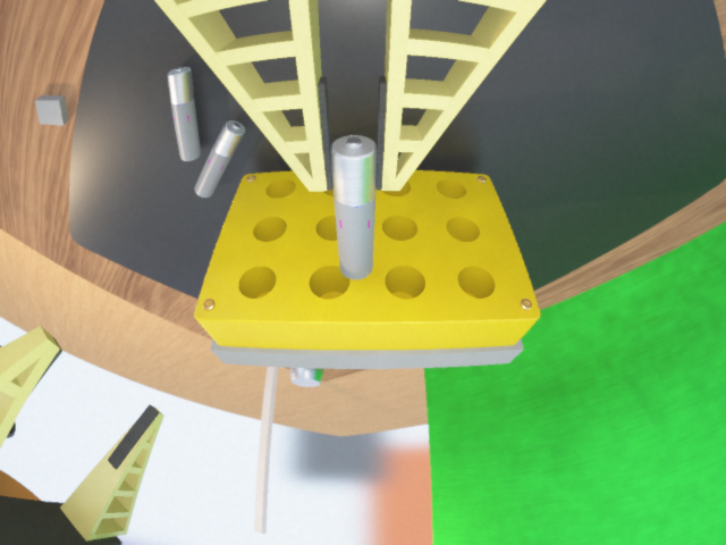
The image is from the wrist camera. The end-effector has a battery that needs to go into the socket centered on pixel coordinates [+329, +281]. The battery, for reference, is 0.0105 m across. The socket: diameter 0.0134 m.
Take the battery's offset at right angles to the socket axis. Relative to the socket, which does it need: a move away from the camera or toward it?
toward
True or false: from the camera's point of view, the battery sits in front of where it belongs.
False
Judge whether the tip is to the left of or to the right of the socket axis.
Right
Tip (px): [356, 267]
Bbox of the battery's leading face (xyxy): [340, 254, 372, 279]
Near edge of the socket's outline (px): [330, 299]
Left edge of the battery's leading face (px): [340, 268]
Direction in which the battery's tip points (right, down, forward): [0.00, 0.57, 0.82]
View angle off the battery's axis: 38 degrees
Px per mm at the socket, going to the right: 3.1
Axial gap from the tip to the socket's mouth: 4.4 mm
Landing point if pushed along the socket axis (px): [356, 275]
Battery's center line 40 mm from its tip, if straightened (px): [353, 160]
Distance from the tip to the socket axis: 9.2 mm
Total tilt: 0 degrees
